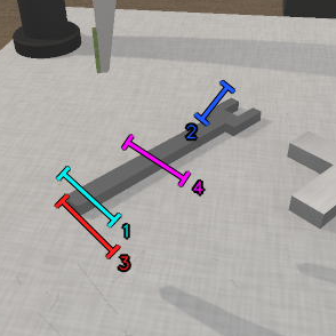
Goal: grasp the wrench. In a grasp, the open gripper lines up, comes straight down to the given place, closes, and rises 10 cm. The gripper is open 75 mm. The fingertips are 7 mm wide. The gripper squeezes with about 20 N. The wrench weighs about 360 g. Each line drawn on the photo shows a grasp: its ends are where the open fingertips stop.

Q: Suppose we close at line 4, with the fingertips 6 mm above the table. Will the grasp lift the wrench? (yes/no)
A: yes
